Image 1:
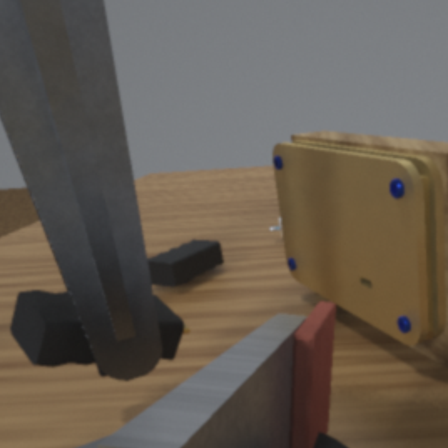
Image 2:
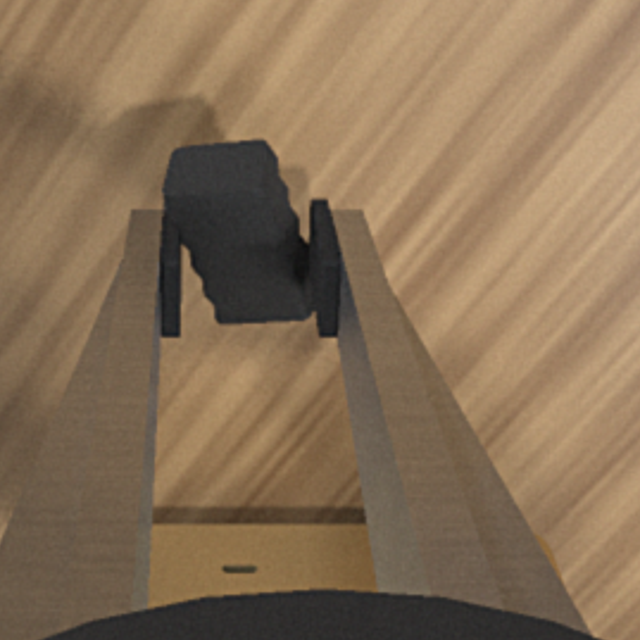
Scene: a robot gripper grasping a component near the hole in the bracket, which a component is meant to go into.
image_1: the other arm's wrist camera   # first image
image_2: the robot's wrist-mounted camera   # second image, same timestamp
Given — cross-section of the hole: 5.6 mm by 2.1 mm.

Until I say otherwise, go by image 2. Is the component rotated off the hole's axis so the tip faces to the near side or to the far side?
Far side
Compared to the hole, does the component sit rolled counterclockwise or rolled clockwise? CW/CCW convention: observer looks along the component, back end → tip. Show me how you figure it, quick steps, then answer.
Across its tip, its midline runs from [258, 319] to [292, 317]
Matched to the hole, that would run from [258, 322] to [292, 314]
So it's rolled about 13° clockwise
So: Clockwise
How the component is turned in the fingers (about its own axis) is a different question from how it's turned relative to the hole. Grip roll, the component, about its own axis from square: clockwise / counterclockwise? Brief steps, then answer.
Across its tip, its midline runs from [258, 319] to [292, 317]
Square in the fingers, that would run from [258, 321] to [292, 315]
So it's rolled about 10° clockwise
So: Clockwise
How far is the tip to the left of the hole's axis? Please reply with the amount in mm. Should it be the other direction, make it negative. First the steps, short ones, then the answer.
Tip at [275, 318], hole at [239, 568]
Gap along the axis ≈ 43.7 mm
Pushed straight in, it lands at [268, 567]
Its miss has a component of 29.0 px right
Scale that way ≈ 6.47 px/mm
Offset = 29.0 / 6.47 = 4.5 mm
So: -4.5
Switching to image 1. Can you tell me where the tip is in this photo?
[184, 326]
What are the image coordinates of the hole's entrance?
[366, 282]
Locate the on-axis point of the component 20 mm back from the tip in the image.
[90, 327]
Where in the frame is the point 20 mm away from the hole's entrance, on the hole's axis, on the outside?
[292, 303]
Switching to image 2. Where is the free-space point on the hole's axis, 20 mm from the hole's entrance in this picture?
[241, 460]
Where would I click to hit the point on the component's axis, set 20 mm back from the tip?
[238, 224]
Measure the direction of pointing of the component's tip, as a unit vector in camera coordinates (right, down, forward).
[0.28, 0.64, 0.71]
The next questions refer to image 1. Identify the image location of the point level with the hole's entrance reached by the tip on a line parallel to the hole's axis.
[356, 279]
